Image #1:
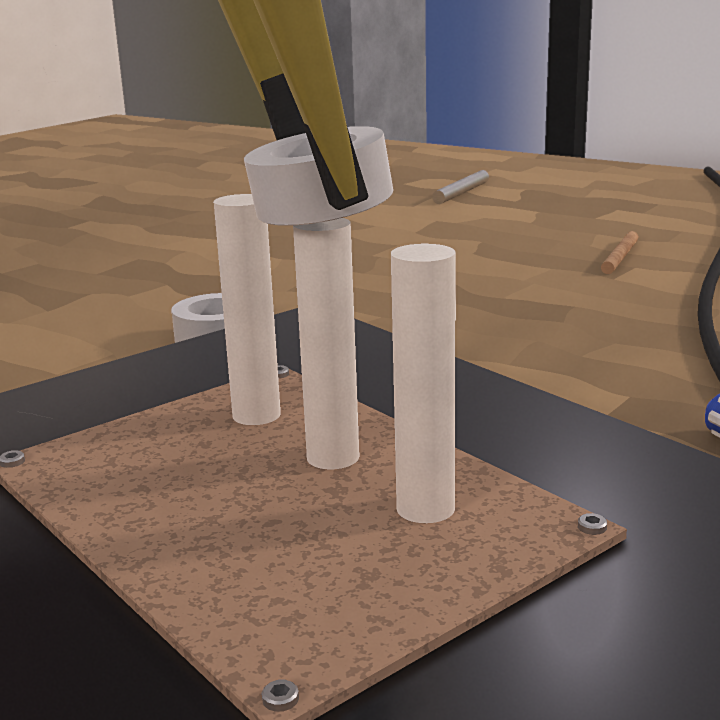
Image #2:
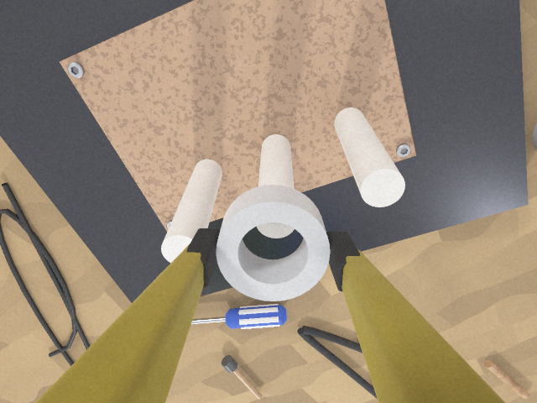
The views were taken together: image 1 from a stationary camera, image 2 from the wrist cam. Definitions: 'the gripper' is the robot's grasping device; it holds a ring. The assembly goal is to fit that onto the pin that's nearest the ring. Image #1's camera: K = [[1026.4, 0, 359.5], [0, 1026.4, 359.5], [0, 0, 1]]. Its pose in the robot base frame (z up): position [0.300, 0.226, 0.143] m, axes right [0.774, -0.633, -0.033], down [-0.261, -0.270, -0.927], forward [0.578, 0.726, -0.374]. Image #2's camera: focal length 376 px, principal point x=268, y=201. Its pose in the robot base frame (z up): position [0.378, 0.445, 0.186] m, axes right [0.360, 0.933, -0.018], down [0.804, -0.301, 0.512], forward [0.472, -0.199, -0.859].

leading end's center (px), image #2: x=272, y=232
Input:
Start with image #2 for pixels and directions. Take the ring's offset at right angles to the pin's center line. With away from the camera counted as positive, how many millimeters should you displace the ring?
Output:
-1 mm
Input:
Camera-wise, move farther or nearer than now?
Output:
Nearer
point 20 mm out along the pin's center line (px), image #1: x=317, y=139
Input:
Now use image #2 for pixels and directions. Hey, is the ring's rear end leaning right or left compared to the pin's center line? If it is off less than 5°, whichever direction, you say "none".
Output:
none
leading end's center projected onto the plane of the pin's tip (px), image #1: x=326, y=224
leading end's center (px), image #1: x=325, y=203
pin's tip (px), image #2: x=276, y=221
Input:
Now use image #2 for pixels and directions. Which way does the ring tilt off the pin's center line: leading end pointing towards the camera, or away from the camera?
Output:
away
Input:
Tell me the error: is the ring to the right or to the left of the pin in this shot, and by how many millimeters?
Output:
To the left, 1 millimeter
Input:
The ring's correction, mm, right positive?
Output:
1 mm
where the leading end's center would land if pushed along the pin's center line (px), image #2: x=272, y=223
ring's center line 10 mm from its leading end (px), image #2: x=272, y=247
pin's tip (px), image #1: x=321, y=223
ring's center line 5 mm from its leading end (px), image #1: x=321, y=182
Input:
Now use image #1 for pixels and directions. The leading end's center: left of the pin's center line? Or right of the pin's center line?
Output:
right
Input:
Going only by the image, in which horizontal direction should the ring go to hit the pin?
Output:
Leftward
